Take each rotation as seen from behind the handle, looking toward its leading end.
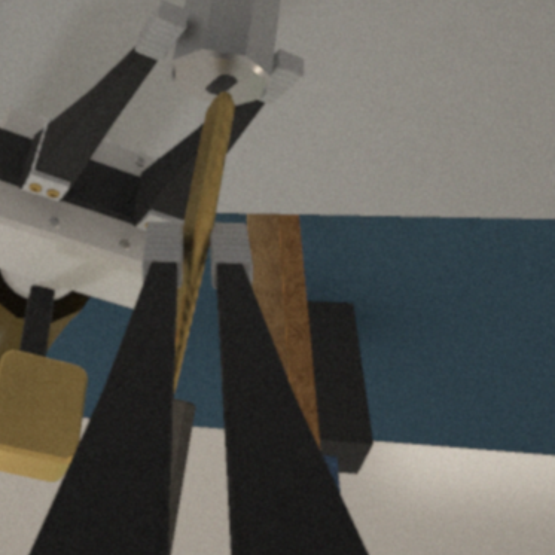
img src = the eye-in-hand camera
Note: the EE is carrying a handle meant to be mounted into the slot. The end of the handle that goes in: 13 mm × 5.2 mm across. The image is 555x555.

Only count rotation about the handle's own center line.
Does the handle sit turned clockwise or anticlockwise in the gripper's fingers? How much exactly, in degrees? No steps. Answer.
25° clockwise
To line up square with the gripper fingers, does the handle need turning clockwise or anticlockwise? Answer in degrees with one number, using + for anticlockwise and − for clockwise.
+25
